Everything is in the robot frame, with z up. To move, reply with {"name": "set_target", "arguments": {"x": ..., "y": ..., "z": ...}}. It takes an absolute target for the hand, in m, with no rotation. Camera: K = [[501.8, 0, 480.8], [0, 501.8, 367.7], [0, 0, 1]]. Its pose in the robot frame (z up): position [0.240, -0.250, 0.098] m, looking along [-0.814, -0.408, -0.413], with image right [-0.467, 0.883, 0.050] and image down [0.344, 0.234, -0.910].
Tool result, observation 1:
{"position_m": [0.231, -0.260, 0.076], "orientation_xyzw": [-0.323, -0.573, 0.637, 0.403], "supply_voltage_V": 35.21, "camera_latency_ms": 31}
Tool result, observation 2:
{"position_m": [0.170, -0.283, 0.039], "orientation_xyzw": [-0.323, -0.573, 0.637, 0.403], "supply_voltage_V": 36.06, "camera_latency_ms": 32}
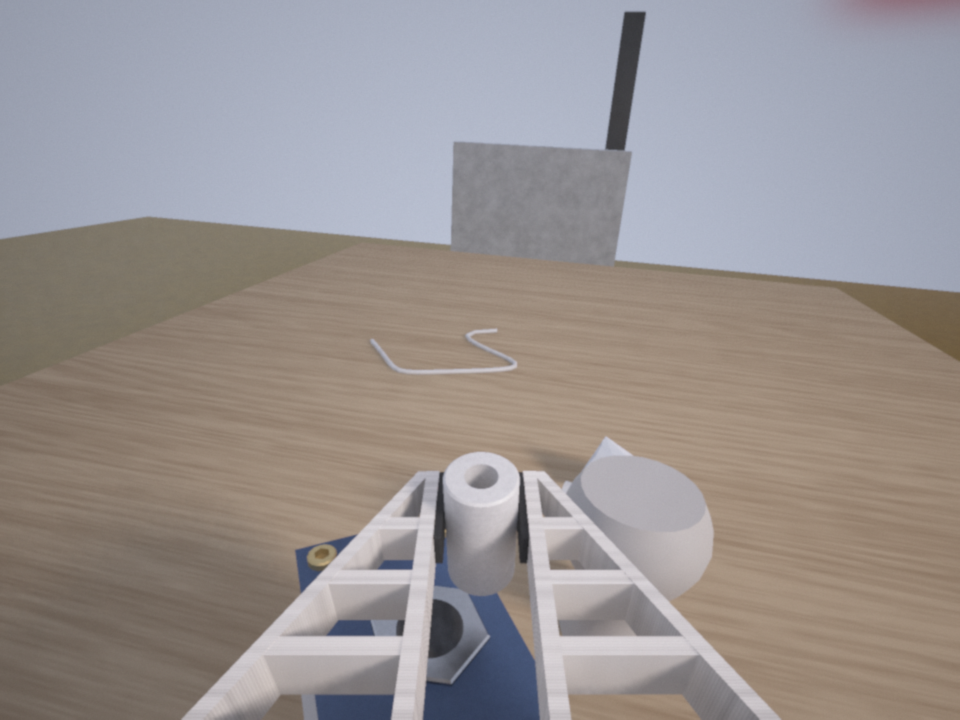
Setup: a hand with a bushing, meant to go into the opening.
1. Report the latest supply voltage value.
36.06 V
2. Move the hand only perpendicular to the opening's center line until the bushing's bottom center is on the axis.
{"name": "set_target", "arguments": {"x": 0.177, "y": -0.290, "z": 0.039}}
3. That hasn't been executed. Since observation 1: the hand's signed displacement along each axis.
[-0.061, -0.023, -0.037]
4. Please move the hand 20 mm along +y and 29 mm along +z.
{"name": "set_target", "arguments": {"x": 0.170, "y": -0.263, "z": 0.068}}
